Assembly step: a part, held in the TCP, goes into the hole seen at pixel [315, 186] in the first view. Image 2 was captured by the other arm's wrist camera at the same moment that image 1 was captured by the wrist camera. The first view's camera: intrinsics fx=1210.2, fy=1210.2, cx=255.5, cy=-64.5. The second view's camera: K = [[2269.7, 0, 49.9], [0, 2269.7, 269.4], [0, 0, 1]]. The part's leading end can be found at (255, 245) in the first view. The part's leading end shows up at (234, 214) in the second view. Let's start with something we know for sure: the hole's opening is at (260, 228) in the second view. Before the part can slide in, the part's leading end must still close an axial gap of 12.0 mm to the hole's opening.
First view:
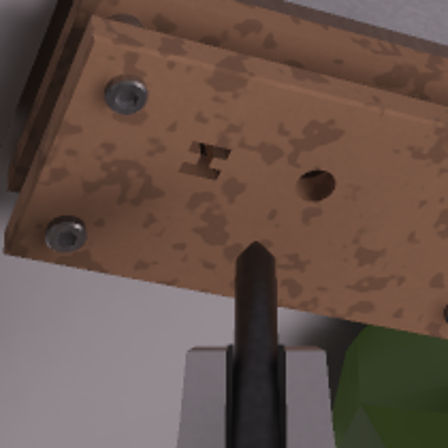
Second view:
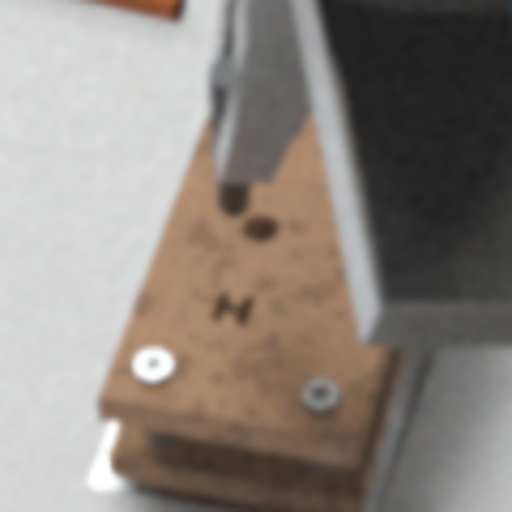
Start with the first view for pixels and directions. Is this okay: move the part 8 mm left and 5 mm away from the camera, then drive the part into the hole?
Not yet. That move goes the wrong way. Tilt the part's rear end 8 degrees right, pivoting on its tip. Shift the part 8 mm right and 5 mm away from the camera. Then push it straight in.
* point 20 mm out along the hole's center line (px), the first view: (352, 322)
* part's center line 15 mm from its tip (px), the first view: (255, 365)
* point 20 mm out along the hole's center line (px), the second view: (252, 111)
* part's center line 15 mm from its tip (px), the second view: (230, 136)
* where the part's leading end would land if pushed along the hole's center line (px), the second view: (240, 282)
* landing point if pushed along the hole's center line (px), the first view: (240, 168)
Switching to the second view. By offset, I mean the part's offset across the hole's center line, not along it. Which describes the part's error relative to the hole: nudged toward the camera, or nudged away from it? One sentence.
It's nudged toward the camera.
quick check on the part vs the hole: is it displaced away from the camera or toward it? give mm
toward the camera, 9 mm
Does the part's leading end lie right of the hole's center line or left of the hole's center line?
left
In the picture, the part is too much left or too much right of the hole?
Too much left
